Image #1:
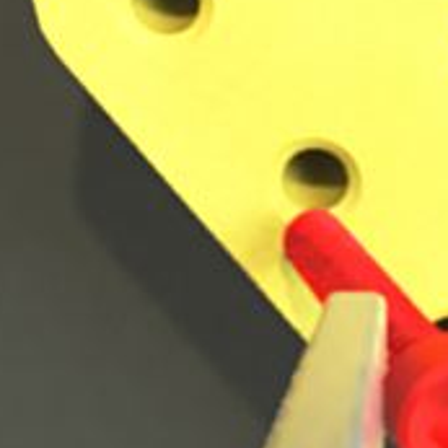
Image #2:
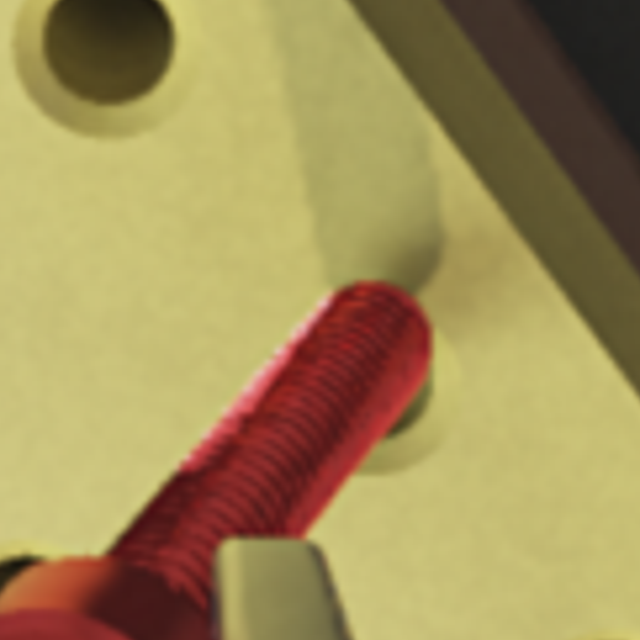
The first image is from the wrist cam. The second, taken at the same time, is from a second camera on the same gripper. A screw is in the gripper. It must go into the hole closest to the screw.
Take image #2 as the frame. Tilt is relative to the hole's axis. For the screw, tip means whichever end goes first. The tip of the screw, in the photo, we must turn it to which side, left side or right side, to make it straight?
left

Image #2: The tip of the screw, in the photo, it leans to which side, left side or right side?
right

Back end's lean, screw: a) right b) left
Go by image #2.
b

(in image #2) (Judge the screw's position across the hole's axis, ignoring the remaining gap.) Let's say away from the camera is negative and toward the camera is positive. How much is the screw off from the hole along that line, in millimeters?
+4 mm

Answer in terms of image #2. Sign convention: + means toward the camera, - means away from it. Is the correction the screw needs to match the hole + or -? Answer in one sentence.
The correction is -.

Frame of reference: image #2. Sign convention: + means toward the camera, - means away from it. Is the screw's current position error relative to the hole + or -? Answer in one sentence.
The error is +.
